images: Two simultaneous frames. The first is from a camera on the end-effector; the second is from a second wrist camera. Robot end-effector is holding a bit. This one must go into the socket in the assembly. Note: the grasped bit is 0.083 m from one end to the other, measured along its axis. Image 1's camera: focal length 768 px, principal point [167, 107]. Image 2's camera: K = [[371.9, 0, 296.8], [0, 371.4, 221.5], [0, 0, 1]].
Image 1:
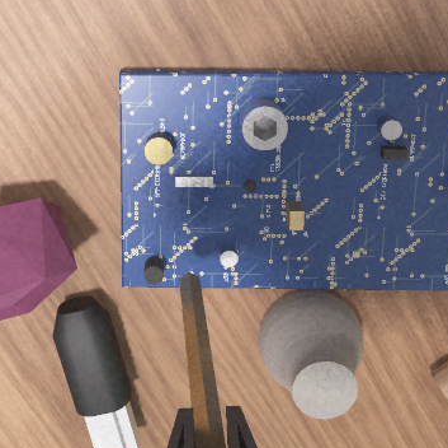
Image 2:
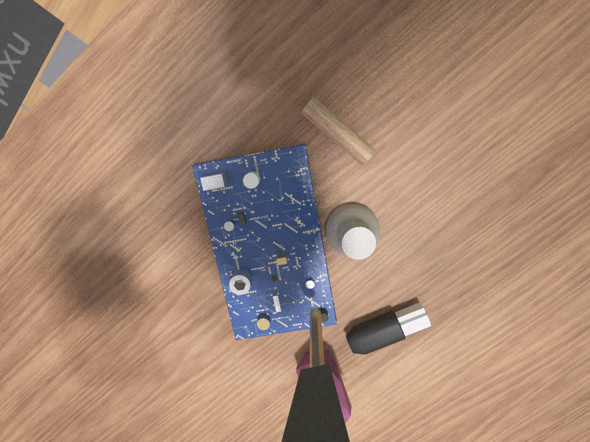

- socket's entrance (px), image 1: [264, 128]
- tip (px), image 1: [189, 282]
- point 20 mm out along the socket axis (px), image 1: [274, 153]
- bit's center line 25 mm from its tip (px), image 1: [196, 336]
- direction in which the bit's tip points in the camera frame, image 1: [-0.03, -0.24, 0.97]
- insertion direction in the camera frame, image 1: [0.02, -0.24, 0.97]
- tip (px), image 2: [315, 312]
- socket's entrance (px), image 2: [239, 285]
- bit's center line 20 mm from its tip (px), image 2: [315, 331]
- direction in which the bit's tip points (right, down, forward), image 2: [0.03, -0.19, 0.98]
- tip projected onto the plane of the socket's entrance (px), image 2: [314, 305]
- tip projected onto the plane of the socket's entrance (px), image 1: [189, 267]
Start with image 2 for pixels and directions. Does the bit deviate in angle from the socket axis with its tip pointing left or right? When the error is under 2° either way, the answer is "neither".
neither
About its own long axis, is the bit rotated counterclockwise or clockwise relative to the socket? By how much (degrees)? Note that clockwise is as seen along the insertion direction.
counterclockwise, 4°
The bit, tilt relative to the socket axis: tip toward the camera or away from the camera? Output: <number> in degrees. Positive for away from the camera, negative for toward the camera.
+3
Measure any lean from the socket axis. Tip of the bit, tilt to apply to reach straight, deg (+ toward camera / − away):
3°
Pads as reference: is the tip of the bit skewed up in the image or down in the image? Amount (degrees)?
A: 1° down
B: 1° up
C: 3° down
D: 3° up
C
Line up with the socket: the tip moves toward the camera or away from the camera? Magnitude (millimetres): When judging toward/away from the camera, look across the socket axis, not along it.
toward, 4 mm
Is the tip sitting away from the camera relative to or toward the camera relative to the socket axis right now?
away
